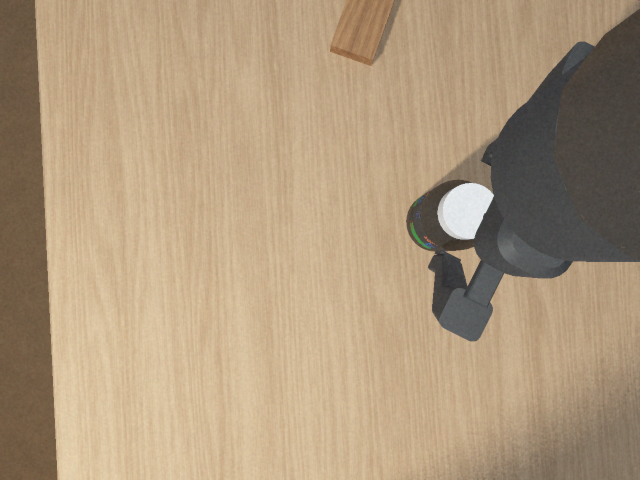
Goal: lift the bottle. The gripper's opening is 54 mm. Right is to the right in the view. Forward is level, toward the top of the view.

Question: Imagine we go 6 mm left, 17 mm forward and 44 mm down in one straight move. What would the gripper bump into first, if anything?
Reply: The bottle
